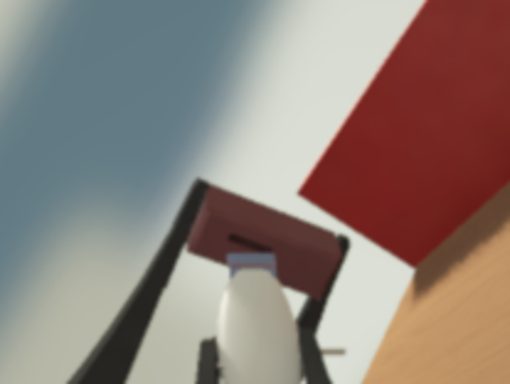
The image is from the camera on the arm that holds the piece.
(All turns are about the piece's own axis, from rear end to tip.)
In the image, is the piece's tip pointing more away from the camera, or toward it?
away
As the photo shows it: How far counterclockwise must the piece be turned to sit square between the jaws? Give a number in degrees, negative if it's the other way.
7
